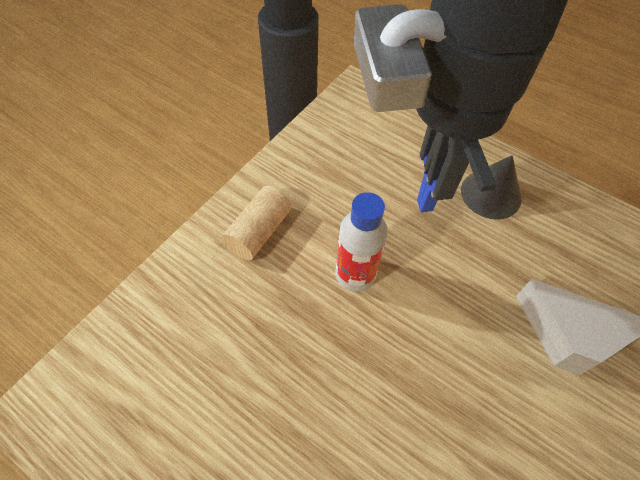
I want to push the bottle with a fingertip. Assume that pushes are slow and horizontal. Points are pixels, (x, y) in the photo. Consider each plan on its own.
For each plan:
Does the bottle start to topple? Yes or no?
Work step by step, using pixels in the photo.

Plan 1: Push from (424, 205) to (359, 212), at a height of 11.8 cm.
Center of mass: (360, 247)
The push is 11.8 cm up, and the edge of the base is 2.2 cm past the center of mass.
Tipping takes table friction over about 0.2, and most tables have more.
Answer: Yes

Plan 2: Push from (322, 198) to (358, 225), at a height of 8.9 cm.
Center of mass: (360, 247)
The push is 8.9 cm up, and the edge of the base is 2.2 cm past the center of mass.
Tipping takes table friction over about 0.2, and most tables have more.
Answer: Yes
